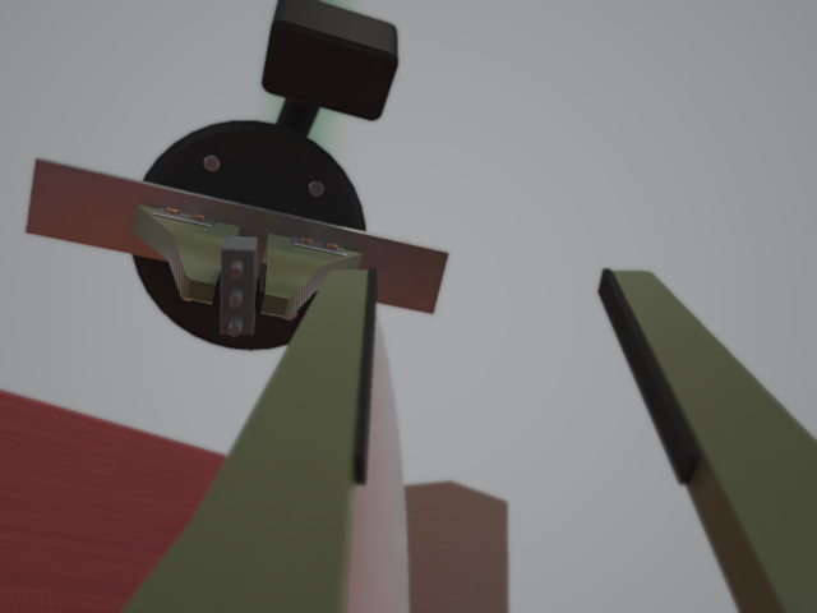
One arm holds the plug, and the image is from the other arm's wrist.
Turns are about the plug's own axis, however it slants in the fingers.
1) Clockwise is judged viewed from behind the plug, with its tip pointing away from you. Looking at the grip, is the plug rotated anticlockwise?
No

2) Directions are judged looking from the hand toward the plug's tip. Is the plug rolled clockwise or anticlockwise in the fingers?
Clockwise
